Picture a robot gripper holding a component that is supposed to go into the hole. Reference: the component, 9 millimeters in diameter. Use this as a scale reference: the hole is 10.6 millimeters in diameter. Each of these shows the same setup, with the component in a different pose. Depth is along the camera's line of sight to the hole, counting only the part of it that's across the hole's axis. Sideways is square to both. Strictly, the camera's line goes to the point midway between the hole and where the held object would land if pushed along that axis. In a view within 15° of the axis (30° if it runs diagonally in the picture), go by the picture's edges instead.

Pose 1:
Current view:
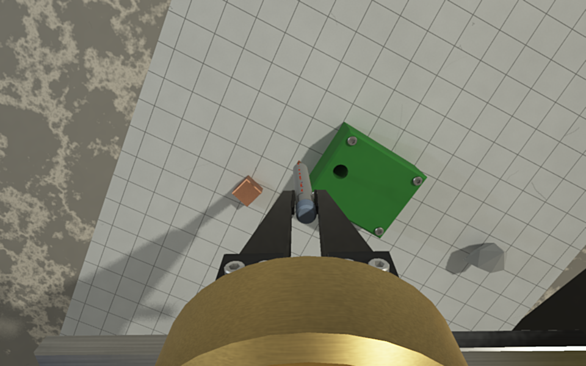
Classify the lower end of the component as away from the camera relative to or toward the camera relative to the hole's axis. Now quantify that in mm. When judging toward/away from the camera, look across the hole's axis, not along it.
Toward, 16.4 mm
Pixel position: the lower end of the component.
(298, 161)
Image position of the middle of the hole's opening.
(340, 171)

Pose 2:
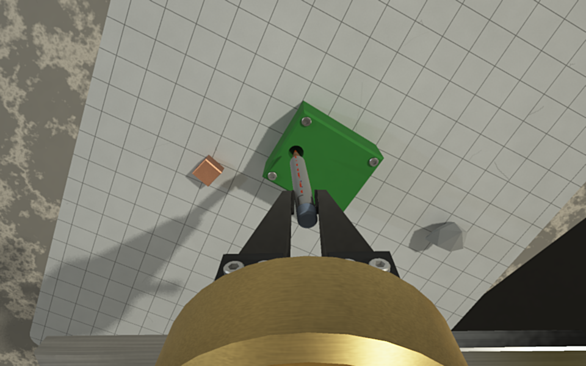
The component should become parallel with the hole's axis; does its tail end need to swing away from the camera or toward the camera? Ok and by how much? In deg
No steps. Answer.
Toward, 1 degree
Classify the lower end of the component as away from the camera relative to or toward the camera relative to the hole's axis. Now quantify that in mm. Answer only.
Toward, 5.2 mm
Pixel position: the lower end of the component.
(295, 151)
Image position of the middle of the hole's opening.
(296, 152)

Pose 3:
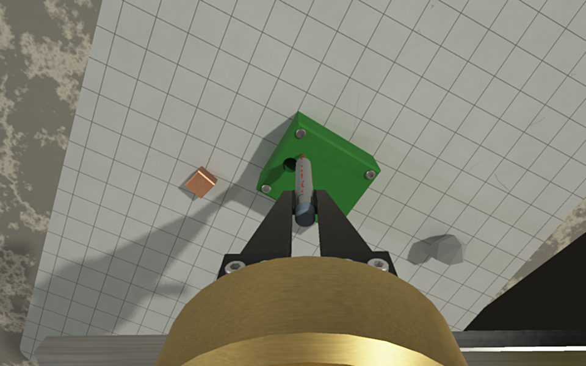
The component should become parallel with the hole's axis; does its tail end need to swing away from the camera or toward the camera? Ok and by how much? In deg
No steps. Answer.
0 degrees
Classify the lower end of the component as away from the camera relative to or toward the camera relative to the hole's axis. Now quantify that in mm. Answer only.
Toward, 8.9 mm
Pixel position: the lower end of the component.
(303, 153)
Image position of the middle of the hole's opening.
(290, 165)

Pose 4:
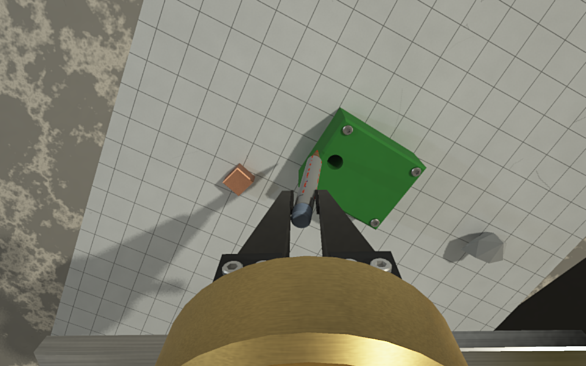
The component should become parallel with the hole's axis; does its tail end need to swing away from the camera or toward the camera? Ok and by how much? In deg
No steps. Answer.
0 degrees
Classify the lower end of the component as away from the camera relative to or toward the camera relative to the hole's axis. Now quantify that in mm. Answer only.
Toward, 10.4 mm
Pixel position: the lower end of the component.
(317, 150)
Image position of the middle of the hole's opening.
(335, 162)

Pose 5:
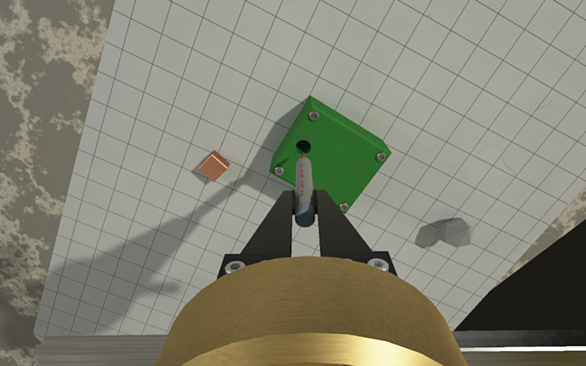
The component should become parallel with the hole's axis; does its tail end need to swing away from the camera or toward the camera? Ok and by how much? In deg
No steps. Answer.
0 degrees
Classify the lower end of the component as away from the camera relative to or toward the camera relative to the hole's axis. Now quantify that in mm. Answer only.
0.0 mm
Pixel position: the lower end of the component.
(303, 153)
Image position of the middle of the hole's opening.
(303, 147)

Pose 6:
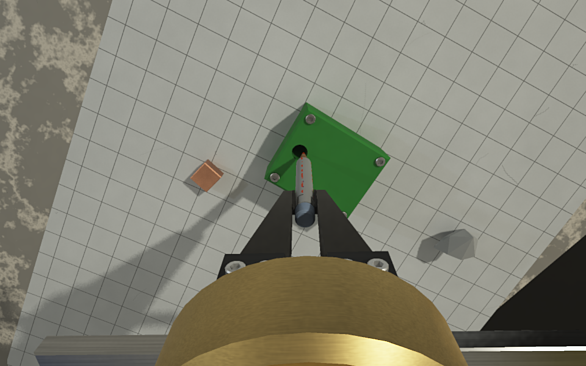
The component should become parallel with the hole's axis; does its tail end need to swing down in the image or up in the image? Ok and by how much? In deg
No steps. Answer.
Up, 5 degrees
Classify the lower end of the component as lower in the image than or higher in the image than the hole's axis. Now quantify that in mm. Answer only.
Higher, 0.4 mm
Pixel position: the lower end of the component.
(303, 153)
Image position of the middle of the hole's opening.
(299, 152)

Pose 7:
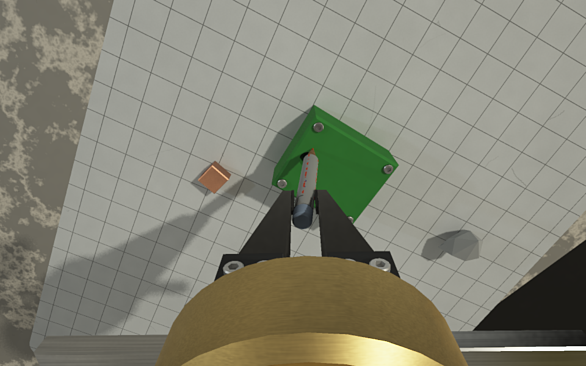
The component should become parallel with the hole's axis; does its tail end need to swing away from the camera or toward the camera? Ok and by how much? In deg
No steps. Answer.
Toward, 2 degrees
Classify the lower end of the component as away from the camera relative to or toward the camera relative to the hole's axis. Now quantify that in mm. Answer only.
Toward, 7.3 mm
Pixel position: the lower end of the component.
(312, 148)
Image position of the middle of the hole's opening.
(307, 159)

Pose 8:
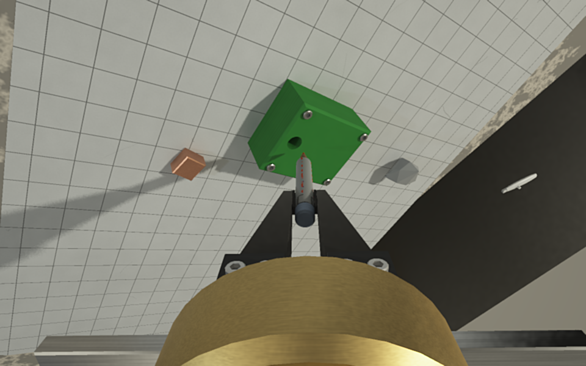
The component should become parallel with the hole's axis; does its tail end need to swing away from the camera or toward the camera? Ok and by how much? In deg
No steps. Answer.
Away, 30 degrees
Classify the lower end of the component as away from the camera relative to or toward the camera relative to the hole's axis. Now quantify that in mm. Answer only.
Away, 1.6 mm
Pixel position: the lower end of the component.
(303, 153)
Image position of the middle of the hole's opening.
(294, 143)
